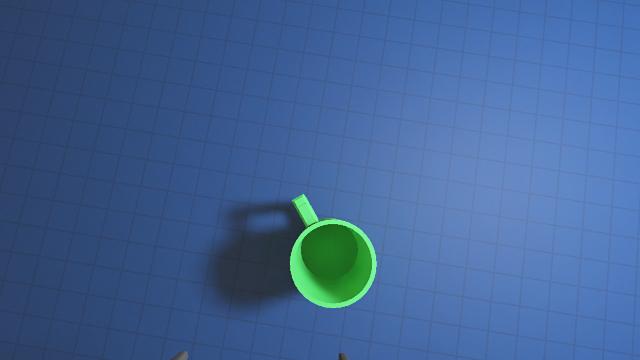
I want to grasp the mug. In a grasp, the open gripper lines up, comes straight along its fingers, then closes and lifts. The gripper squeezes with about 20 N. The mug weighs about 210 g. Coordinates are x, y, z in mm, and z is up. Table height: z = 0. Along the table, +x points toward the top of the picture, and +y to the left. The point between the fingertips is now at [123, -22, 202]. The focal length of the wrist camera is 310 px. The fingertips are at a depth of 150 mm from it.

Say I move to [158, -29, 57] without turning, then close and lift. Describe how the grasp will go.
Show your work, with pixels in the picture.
Open fingertips: [259, 248] and [335, 249]
Their height above the table: 57 mm
Way in: clear.
The fingers overlap it by 44 mm from their tips.
Width at the pads: 4 mm
Once gripped, the pads press on it about 5° from head-on.
Weight: about 210 g
Center of mass: [327, 248]
The pads can hold that.
Answer: It's held firmly, and lifts cleanly.
